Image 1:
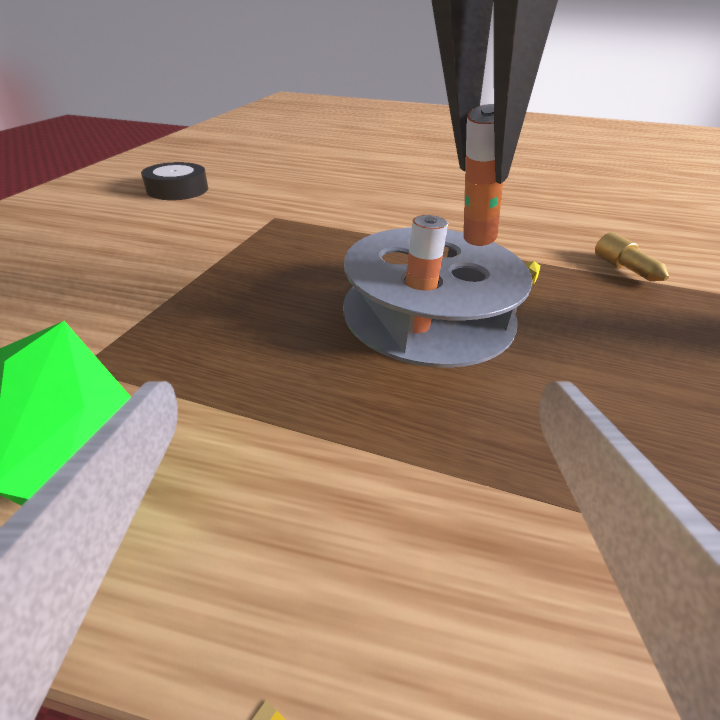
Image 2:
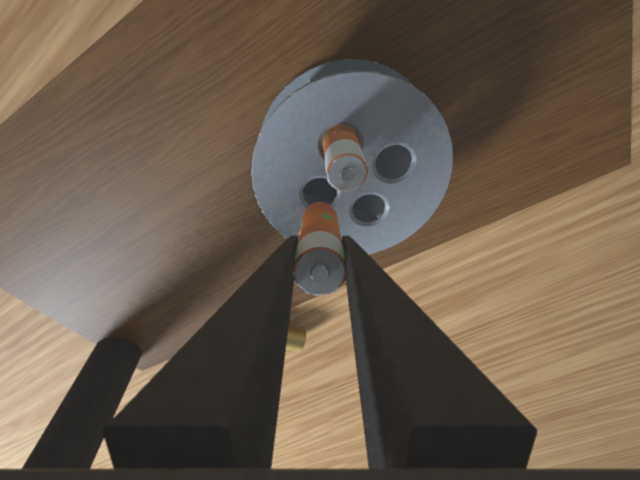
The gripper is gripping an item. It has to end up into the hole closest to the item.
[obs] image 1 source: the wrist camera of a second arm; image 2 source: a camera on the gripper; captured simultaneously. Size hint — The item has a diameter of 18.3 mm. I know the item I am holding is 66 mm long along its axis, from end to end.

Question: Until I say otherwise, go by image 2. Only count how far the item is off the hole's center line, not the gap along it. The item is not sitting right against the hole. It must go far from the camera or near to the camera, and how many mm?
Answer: Near to the camera, by 2.1 mm.
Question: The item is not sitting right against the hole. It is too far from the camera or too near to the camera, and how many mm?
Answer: Too far from the camera, by 2.1 mm.
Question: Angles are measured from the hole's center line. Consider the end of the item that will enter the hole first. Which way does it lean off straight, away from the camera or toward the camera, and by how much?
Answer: Away from the camera, 17°
